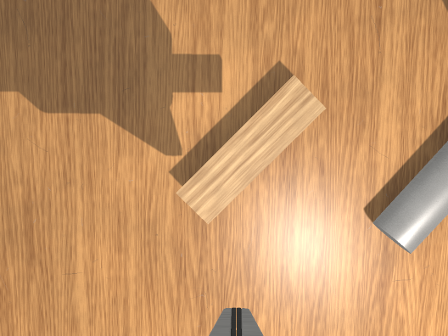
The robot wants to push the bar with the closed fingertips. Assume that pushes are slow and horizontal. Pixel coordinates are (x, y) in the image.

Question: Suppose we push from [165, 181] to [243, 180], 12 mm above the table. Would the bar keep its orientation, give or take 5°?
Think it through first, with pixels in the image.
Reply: In the image, it goes mostly right.
The center of mass is at [249, 150].
The push's line passes below the center of mass.
Pushing right, below the center of mass, turns it counterclockwise.
Answer: No.
